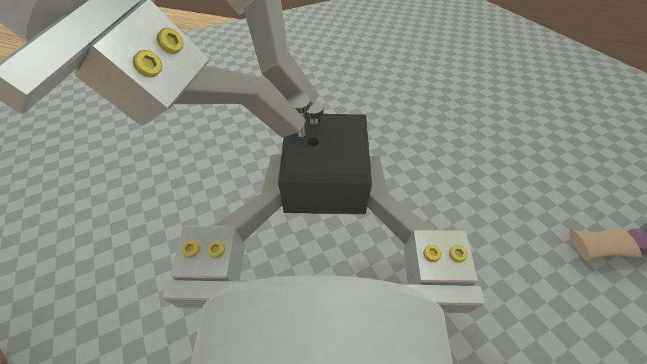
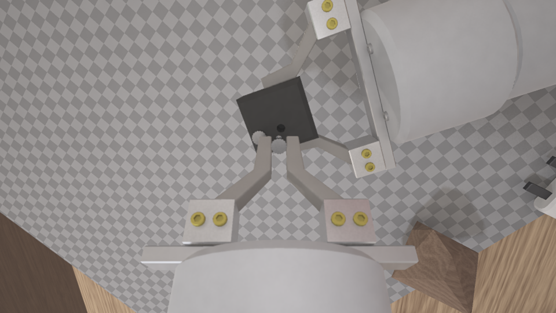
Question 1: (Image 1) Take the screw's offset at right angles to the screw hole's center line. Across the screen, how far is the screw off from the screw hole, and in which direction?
4.1 mm to the left
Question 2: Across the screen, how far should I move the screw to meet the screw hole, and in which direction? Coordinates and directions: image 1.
4.1 mm to the right
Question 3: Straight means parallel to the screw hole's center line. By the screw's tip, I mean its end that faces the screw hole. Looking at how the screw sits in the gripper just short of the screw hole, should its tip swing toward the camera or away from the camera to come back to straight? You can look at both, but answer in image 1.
Its tip should swing 4° toward the camera.
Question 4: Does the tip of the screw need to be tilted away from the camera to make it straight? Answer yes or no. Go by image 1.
no
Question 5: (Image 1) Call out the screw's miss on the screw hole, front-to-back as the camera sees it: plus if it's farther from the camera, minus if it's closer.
+2.9 mm
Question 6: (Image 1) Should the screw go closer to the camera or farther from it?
Closer
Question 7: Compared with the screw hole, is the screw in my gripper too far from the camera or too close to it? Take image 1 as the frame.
It's too far from the camera.
